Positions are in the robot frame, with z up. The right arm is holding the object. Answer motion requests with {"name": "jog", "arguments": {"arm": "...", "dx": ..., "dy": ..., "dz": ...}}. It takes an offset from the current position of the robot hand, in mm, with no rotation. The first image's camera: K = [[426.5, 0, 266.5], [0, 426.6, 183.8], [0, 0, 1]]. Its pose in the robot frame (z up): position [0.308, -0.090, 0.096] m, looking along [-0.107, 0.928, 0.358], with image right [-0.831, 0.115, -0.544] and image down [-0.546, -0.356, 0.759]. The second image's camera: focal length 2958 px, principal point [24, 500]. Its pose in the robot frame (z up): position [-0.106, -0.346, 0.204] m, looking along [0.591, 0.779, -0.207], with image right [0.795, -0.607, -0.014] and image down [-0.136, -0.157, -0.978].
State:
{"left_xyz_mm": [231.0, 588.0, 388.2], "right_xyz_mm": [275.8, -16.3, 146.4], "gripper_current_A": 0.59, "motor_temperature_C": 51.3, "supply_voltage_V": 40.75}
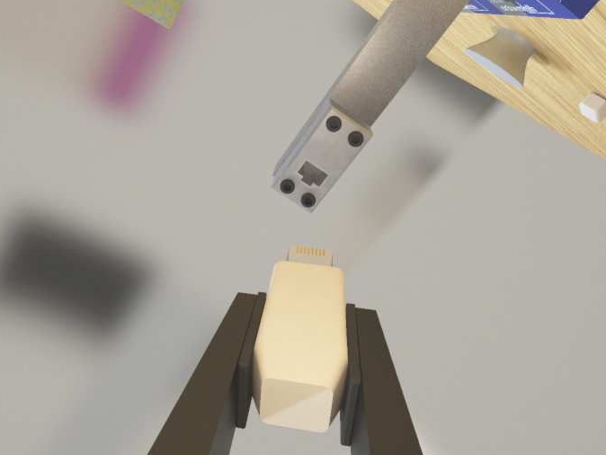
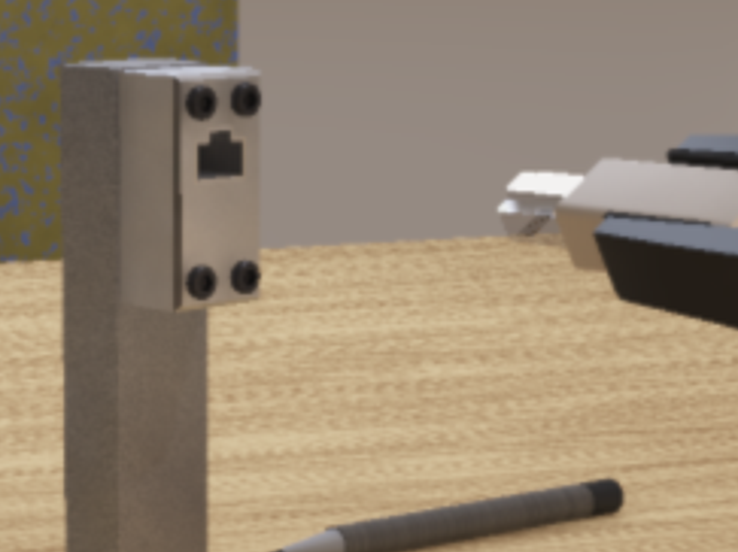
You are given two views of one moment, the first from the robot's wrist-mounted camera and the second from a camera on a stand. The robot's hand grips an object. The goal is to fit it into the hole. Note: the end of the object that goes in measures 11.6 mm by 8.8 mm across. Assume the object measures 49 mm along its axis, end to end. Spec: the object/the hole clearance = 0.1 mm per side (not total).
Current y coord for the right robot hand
-16.3 mm

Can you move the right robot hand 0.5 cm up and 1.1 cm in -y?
{"name": "jog", "arguments": {"arm": "right", "dx": 0.0, "dy": -11.0, "dz": 5.0}}

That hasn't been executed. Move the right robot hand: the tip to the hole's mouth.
{"name": "jog", "arguments": {"arm": "right", "dx": -1.7, "dy": 78.2, "dz": 3.0}}
